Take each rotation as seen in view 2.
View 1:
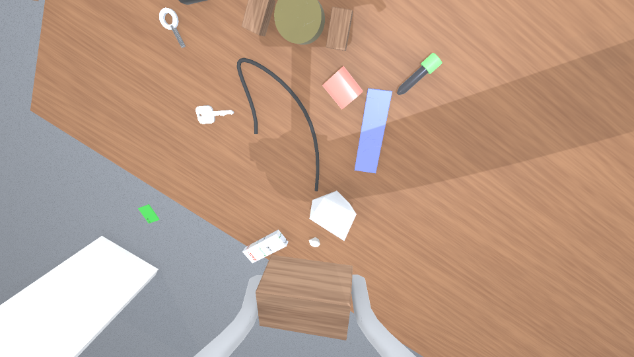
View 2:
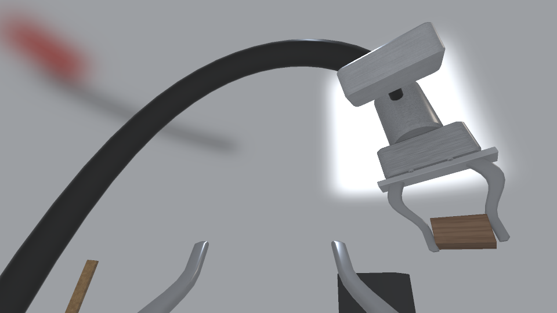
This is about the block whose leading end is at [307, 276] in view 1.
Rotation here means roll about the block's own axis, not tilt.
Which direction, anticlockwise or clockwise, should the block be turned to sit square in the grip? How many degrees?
anticlockwise, 9 degrees
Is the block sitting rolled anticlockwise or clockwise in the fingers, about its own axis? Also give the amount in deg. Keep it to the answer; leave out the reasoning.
clockwise, 9 degrees
